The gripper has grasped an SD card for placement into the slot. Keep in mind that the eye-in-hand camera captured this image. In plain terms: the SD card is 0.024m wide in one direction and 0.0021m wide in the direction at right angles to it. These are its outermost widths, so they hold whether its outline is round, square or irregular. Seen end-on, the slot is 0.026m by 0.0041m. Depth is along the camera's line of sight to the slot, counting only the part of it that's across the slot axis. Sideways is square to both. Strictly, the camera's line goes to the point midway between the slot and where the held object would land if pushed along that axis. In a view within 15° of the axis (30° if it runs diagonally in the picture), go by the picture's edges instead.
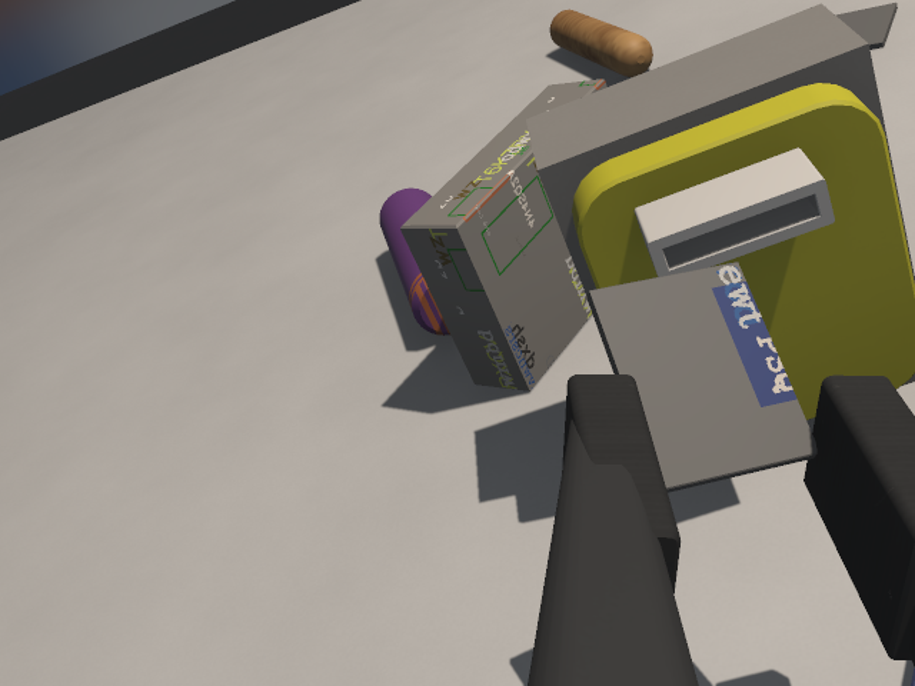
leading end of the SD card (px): [662, 279]
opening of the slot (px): [740, 232]
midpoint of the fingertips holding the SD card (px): [721, 430]
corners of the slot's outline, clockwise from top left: [662, 249], [814, 194], [819, 215], [669, 269]
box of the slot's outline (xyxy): [662, 194, 819, 269]
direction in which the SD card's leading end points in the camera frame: [-0.26, -0.87, 0.41]
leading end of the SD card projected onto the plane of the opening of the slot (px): [640, 222]
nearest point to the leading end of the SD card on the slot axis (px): [772, 290]
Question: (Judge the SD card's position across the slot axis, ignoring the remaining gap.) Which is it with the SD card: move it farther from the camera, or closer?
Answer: Move it farther from the camera, 10 mm.
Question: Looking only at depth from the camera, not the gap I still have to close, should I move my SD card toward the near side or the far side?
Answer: Toward the far side.
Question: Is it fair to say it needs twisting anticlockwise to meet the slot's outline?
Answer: Yes
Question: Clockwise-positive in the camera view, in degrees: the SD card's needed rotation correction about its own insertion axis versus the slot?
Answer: -22.2°
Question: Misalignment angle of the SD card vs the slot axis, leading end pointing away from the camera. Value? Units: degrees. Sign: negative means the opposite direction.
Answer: -34.5
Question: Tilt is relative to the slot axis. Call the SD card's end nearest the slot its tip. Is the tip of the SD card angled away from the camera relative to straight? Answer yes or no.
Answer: no
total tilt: 34.6°
